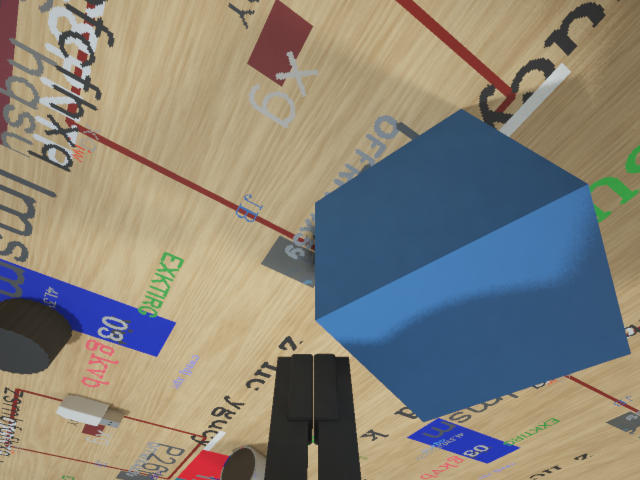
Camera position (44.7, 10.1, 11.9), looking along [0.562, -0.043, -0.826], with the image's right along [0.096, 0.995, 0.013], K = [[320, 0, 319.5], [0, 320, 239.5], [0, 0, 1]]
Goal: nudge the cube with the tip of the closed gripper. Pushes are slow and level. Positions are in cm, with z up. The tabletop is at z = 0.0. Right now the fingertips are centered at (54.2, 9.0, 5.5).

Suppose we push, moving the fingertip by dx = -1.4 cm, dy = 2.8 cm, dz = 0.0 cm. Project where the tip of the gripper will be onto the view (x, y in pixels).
(399, 333)

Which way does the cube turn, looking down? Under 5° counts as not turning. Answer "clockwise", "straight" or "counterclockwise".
straight

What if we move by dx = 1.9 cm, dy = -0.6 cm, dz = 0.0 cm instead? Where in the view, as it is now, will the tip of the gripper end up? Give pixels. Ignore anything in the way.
(302, 399)

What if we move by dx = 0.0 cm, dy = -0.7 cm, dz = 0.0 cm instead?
(294, 368)

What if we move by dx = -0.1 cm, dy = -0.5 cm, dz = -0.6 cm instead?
(300, 352)

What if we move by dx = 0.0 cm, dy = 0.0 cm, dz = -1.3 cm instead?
(313, 336)

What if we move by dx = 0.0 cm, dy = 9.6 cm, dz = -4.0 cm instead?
(536, 267)

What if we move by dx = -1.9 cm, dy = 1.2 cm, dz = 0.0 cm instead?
(345, 327)

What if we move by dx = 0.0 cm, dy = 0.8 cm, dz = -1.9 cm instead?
(334, 321)
